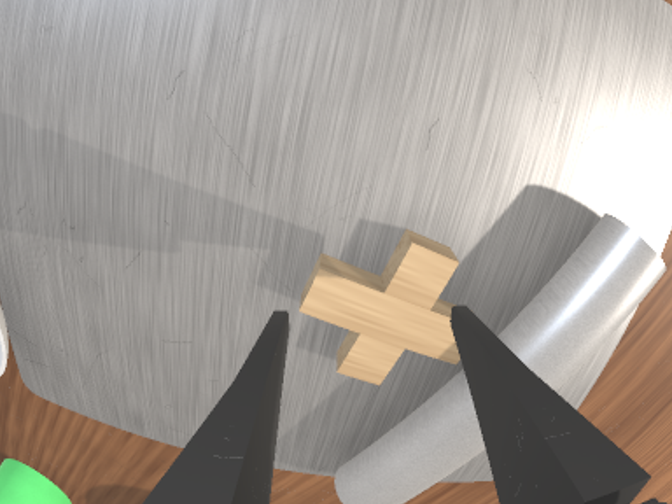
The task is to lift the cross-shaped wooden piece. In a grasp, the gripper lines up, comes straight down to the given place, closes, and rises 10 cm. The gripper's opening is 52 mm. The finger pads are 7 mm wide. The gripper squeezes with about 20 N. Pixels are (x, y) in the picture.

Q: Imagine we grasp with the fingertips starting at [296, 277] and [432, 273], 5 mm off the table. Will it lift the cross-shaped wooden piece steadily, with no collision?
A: No
